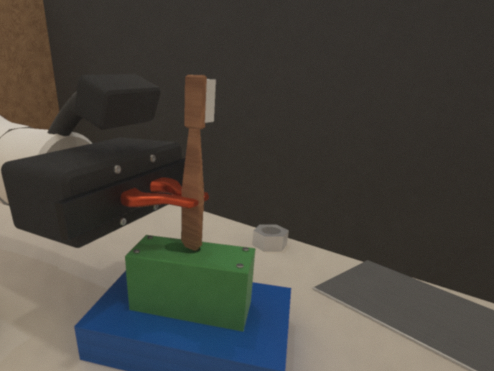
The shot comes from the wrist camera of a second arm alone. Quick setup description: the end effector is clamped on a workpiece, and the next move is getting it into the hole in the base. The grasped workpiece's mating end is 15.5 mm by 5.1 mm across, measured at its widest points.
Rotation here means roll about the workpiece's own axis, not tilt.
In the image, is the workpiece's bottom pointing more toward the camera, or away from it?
Away
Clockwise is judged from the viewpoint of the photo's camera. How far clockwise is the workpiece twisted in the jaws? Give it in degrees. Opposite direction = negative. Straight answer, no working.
8
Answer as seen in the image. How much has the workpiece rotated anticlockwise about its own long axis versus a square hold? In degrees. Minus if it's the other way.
-8
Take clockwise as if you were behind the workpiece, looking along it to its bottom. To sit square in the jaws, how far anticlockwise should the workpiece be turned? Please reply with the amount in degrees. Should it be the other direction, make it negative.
8
